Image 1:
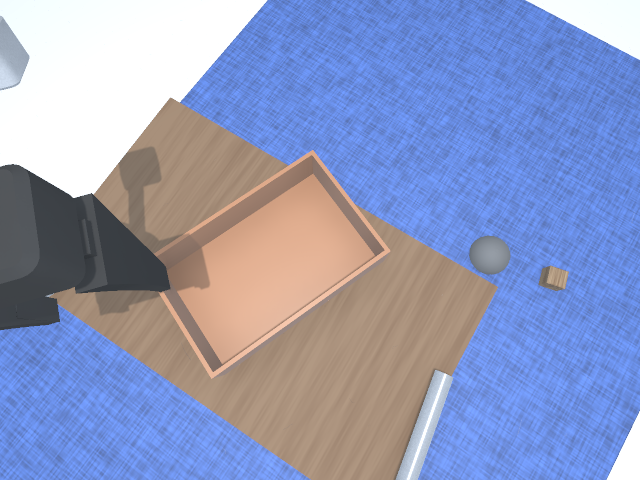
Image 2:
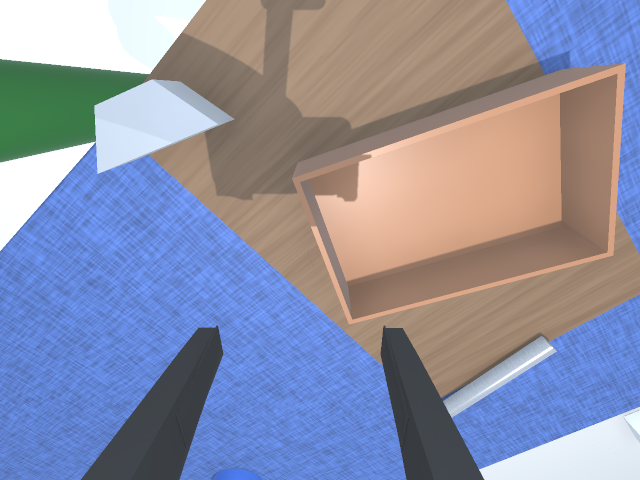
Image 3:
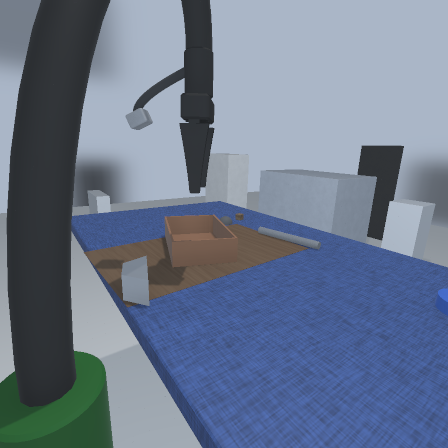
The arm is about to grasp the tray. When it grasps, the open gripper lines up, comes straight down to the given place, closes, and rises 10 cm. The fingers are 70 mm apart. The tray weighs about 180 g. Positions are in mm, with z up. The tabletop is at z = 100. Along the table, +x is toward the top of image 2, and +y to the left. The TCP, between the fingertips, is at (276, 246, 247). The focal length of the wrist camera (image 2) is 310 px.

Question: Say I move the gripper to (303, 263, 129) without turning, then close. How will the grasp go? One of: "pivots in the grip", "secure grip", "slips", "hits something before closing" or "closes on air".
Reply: secure grip

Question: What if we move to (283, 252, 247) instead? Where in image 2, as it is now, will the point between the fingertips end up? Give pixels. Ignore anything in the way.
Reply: (286, 326)

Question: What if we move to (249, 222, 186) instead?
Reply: (345, 304)
